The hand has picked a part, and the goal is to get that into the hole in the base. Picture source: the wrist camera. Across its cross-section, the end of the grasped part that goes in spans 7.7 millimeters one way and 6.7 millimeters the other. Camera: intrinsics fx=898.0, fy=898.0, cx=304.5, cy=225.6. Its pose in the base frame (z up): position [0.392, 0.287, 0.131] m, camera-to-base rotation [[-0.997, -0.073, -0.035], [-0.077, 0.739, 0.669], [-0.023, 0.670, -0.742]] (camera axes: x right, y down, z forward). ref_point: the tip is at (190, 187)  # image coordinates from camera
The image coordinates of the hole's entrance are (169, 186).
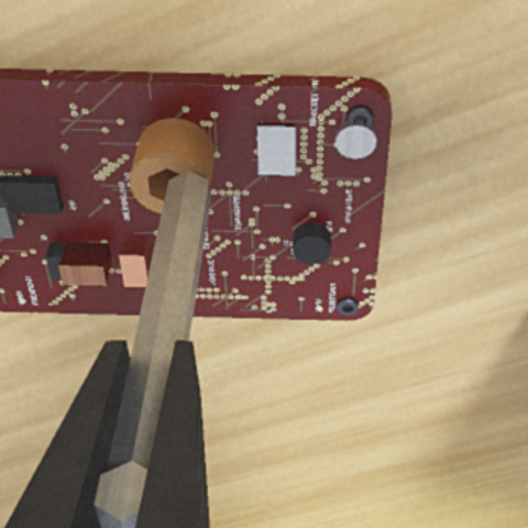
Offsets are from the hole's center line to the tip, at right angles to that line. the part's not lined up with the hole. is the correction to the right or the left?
to the left
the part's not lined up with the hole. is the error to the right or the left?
to the right
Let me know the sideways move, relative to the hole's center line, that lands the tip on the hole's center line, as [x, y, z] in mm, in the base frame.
[3.8, 1.7, 0.0]
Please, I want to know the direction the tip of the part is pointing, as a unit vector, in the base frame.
[0.00, 0.00, -1.00]
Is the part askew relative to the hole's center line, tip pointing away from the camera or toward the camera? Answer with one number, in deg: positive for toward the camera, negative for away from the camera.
0
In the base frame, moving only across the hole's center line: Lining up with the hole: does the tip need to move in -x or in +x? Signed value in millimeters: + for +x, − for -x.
3.8
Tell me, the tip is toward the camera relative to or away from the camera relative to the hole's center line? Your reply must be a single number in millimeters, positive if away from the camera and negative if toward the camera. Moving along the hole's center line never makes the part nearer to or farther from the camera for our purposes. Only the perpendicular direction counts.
-2.3
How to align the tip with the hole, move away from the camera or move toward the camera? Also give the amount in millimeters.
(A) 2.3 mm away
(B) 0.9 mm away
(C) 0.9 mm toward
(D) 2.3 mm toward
A
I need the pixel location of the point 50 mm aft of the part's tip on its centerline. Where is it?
(143, 441)
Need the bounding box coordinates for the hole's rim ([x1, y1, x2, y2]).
[147, 169, 190, 203]
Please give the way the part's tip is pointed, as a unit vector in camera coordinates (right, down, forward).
[0.02, -0.67, 0.74]
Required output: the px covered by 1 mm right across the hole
6.0
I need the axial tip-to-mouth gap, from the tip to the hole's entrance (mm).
1.7 mm
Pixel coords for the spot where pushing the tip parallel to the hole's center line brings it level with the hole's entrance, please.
(191, 180)
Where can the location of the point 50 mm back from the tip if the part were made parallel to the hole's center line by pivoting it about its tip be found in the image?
(143, 441)
